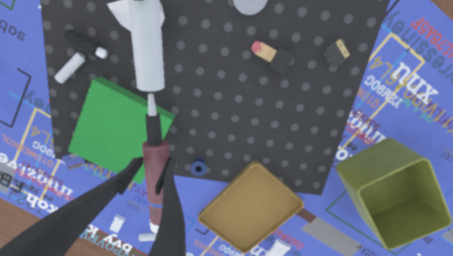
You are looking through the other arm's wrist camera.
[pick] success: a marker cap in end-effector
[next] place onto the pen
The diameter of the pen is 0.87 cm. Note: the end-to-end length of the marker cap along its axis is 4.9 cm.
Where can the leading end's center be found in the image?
(151, 87)
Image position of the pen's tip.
(150, 94)
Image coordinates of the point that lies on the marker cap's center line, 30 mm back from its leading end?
(145, 18)
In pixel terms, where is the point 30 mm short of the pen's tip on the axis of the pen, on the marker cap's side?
(145, 30)
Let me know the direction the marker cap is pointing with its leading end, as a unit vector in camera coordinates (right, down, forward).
[-0.02, 0.85, 0.52]
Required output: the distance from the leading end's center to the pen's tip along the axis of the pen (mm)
5.4 mm
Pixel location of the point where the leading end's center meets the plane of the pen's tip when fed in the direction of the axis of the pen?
(152, 98)
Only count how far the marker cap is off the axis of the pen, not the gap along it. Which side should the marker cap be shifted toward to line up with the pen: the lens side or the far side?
the far side
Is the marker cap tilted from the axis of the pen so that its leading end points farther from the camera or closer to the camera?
farther
